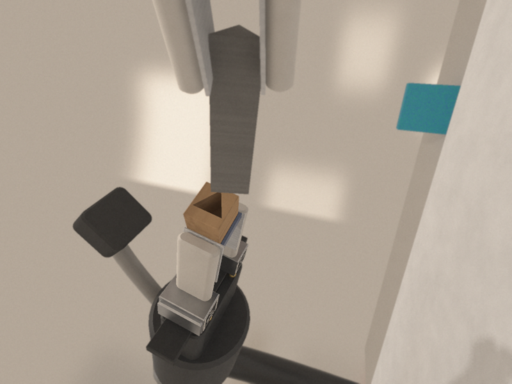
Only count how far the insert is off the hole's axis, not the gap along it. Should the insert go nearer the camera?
No

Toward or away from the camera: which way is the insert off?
Toward the camera

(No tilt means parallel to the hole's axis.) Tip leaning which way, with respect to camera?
Toward the camera.

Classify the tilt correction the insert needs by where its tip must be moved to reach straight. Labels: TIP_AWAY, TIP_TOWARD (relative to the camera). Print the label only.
TIP_AWAY

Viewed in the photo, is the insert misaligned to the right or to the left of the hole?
Right

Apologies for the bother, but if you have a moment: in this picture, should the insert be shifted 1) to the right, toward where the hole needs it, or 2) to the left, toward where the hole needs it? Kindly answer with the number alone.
2

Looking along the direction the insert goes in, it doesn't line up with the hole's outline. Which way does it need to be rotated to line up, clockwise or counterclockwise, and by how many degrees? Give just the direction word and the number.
clockwise 24

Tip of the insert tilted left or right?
Left
